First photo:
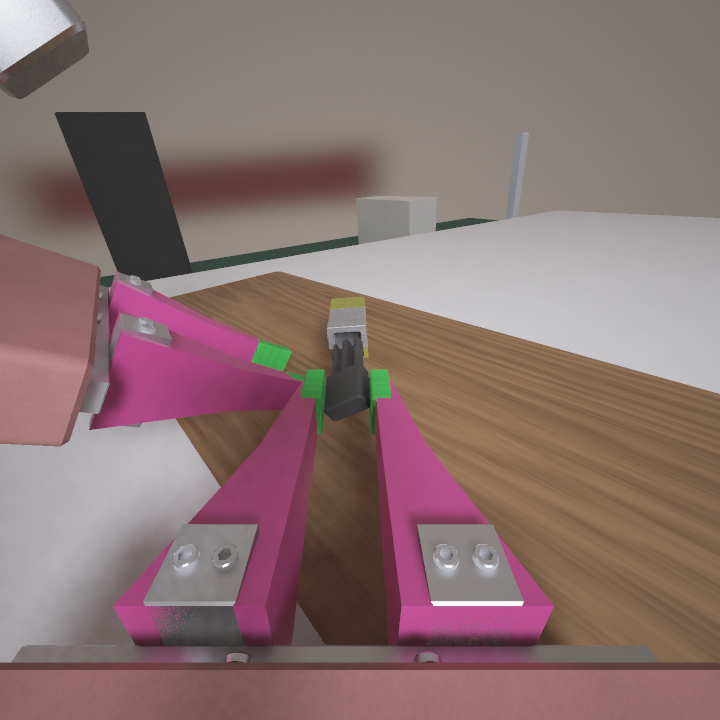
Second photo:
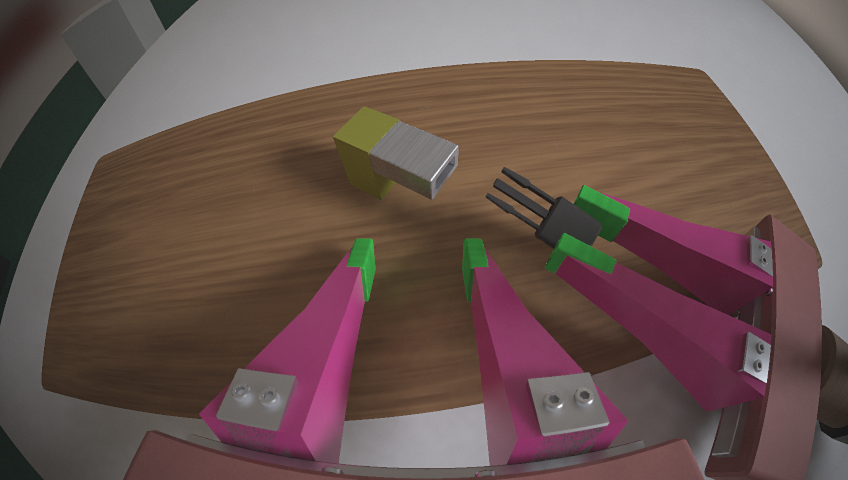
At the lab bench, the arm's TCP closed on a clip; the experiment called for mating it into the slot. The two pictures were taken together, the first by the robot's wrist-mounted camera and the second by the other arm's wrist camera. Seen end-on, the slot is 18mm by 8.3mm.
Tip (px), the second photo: (494, 182)
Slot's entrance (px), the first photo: (347, 337)
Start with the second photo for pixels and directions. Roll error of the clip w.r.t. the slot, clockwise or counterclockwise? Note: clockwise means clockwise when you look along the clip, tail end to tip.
Counterclockwise
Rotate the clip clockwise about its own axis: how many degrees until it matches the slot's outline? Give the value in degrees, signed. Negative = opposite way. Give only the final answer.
+27
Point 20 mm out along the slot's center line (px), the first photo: (346, 352)
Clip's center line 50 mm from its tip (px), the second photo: (588, 243)
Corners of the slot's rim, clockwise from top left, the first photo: (332, 333), (360, 331), (361, 342), (334, 344)
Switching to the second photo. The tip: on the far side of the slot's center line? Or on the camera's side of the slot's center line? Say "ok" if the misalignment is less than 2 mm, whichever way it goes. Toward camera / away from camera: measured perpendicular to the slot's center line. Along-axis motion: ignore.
Camera's side
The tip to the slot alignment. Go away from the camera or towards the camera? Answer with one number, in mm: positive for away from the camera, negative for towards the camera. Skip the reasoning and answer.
+5.1
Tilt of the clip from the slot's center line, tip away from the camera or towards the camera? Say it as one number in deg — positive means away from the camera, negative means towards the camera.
-9
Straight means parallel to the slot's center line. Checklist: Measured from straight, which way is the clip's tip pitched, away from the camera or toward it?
The tip is pitched 9° toward the camera.
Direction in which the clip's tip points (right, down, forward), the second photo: [-0.84, -0.54, 0.12]
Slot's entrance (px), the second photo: (445, 172)
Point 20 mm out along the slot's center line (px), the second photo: (483, 190)
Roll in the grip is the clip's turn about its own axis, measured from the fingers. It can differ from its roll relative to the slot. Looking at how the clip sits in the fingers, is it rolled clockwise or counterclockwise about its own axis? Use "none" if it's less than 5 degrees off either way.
Counterclockwise
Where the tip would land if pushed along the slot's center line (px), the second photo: (447, 160)
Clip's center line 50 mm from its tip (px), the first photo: (346, 408)
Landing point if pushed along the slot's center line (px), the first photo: (348, 327)
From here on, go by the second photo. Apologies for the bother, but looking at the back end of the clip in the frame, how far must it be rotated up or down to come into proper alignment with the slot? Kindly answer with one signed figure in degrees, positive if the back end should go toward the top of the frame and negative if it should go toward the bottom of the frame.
+7°
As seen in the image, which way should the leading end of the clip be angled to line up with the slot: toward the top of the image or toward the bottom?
bottom
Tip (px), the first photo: (348, 343)
